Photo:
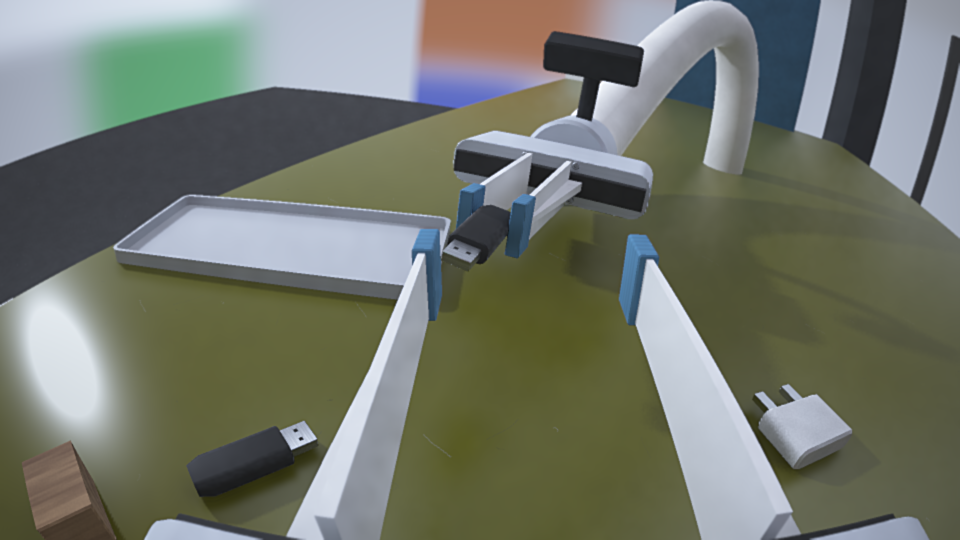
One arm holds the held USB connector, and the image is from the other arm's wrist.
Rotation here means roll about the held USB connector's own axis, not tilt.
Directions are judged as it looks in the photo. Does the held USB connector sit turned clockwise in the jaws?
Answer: yes

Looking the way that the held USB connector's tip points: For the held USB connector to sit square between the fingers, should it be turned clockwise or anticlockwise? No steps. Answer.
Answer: clockwise

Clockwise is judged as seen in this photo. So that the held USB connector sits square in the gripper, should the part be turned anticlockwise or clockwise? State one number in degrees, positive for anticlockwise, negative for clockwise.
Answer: 9

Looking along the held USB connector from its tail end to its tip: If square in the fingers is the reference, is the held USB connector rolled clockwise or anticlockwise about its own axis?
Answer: anticlockwise
